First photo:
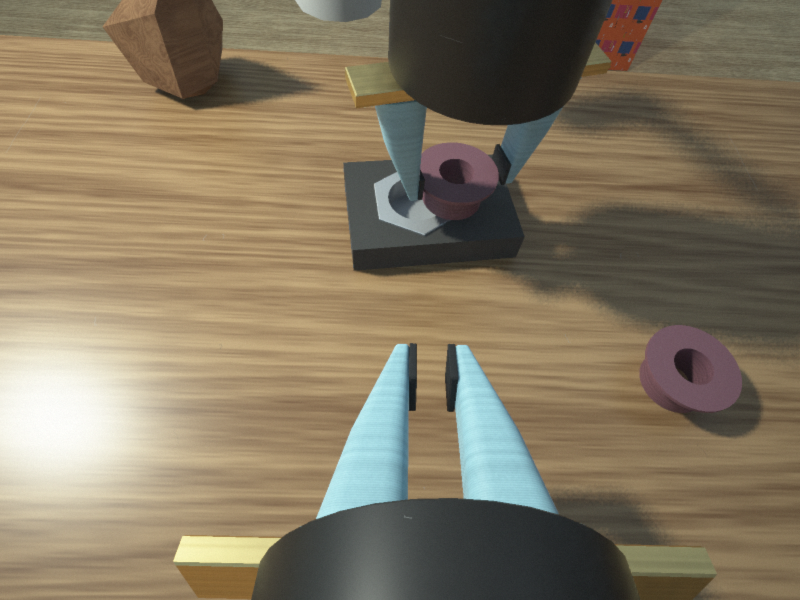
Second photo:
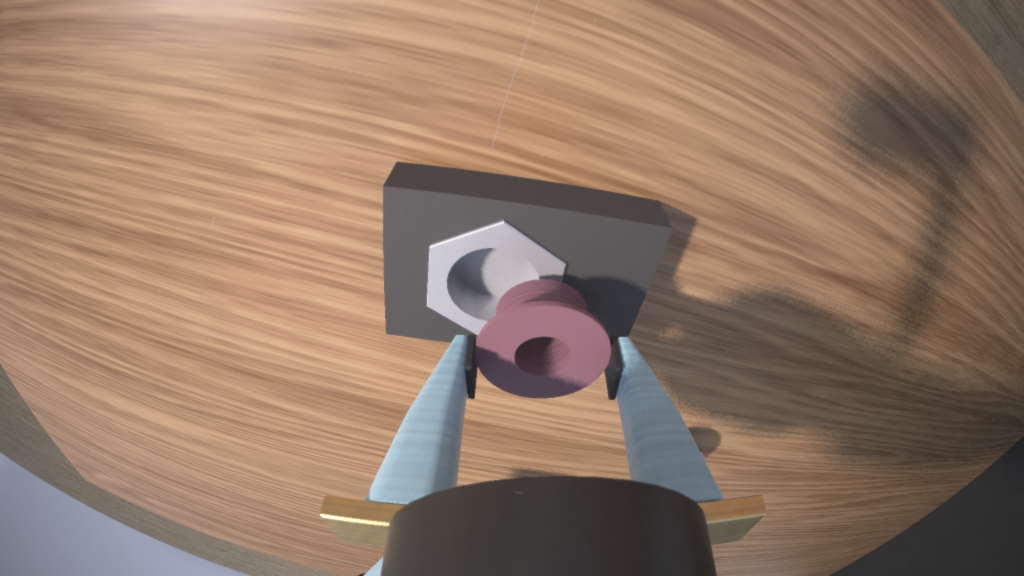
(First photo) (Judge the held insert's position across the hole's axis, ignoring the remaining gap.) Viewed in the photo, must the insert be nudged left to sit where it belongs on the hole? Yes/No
Yes
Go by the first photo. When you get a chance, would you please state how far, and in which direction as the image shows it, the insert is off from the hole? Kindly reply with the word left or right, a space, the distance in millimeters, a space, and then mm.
right 18.5 mm
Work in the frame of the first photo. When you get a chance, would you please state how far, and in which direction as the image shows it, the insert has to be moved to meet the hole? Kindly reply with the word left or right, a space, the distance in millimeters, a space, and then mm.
left 18.5 mm
